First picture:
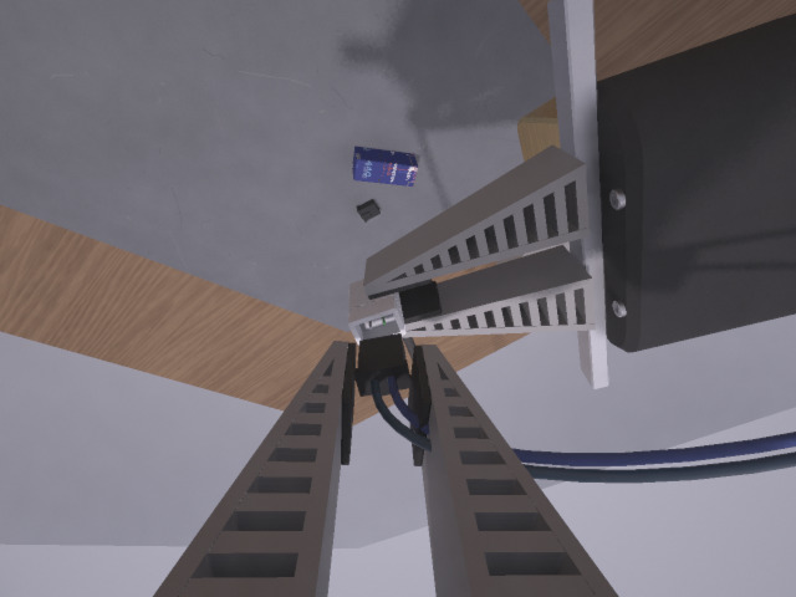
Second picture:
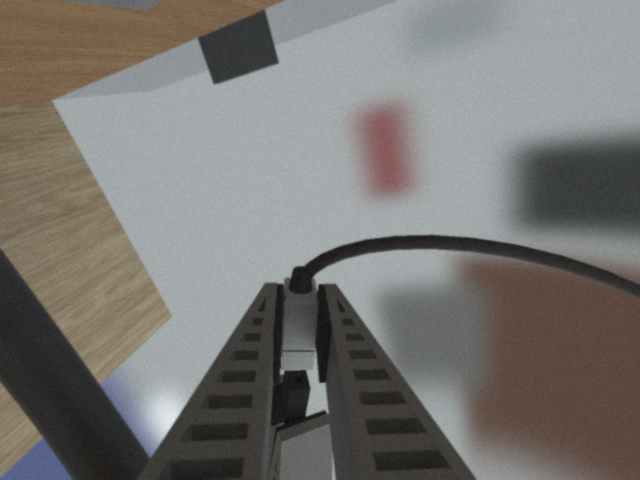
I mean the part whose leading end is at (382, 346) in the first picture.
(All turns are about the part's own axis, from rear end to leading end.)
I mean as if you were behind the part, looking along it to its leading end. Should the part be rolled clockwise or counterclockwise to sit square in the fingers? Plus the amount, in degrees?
clockwise, 15 deg
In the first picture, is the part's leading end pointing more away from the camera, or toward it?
away
